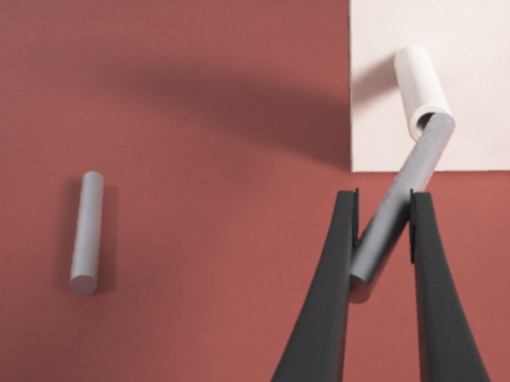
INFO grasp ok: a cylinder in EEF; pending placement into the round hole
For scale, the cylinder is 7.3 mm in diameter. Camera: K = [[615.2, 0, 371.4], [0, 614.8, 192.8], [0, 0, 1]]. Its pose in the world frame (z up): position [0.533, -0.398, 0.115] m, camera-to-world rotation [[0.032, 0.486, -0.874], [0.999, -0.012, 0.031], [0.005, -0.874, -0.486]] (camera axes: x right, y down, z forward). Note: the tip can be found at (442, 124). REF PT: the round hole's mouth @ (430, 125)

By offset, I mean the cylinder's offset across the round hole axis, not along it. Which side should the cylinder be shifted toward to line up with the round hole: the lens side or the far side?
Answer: the far side
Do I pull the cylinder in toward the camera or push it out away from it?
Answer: Push it out away from the camera, 2.2 mm.
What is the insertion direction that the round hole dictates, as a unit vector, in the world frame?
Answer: [-1.00, 0.00, 0.00]
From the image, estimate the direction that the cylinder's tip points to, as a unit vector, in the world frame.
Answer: [-0.93, 0.36, 0.08]
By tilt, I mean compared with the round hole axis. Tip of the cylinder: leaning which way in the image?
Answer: Right
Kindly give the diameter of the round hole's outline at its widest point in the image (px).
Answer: 30
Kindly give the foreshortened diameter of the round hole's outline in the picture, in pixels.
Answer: 27
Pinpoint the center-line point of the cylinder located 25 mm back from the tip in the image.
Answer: (417, 169)
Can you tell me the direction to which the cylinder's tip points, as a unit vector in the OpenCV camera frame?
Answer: [0.33, -0.53, 0.78]
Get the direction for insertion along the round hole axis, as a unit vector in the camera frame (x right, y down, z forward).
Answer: [-0.03, -0.49, 0.87]
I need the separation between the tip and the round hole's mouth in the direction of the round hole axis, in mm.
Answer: 6.4
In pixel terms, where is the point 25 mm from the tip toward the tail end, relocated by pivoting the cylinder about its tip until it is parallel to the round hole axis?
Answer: (456, 165)
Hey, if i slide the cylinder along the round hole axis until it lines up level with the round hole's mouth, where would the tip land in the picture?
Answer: (439, 115)
